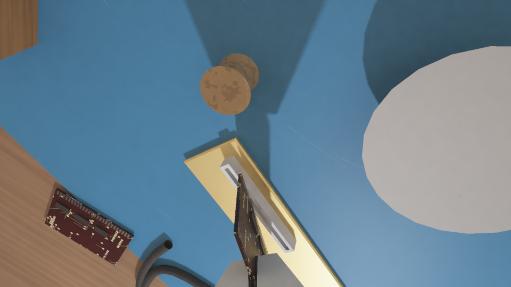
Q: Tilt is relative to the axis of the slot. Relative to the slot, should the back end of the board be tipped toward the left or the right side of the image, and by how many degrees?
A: Toward the left side, 12 degrees

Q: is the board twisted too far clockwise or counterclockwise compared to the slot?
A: clockwise

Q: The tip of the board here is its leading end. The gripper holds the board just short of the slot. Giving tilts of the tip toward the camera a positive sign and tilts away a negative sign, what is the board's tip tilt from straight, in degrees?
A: -13°

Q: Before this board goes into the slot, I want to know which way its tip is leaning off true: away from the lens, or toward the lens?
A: Away from the lens

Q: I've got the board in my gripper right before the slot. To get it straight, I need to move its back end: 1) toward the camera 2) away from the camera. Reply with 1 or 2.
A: 2

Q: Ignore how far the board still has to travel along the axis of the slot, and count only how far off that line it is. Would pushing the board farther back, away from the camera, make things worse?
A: Yes

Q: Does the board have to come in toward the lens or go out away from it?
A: in

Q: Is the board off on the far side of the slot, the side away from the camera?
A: Yes
